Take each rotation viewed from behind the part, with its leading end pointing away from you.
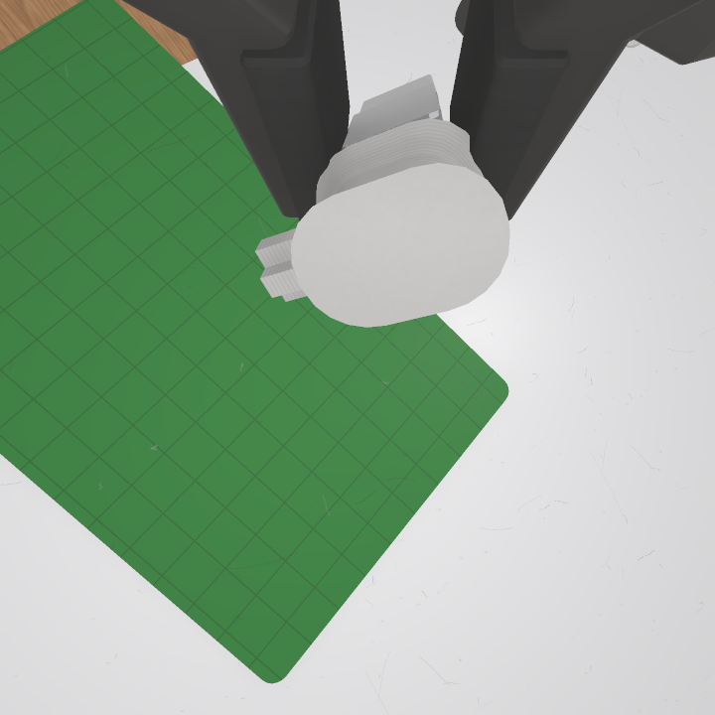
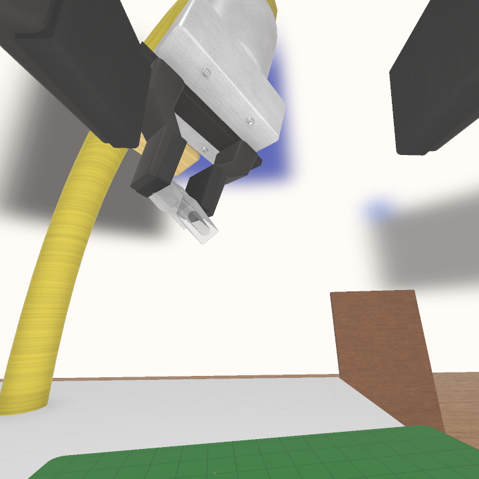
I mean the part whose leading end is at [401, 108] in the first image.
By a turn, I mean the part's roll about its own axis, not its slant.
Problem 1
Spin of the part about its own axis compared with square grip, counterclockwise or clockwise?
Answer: counterclockwise
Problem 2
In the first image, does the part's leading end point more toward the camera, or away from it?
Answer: away
